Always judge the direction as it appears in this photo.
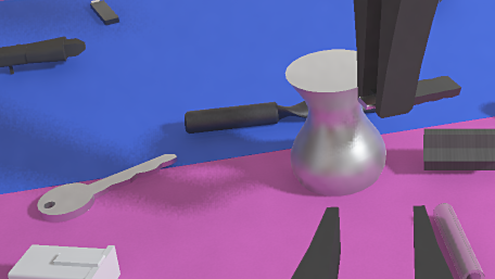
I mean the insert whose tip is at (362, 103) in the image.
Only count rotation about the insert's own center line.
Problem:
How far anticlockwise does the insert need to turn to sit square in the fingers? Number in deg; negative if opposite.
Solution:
+13
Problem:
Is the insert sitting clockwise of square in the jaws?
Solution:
yes
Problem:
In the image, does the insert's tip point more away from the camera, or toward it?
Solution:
toward
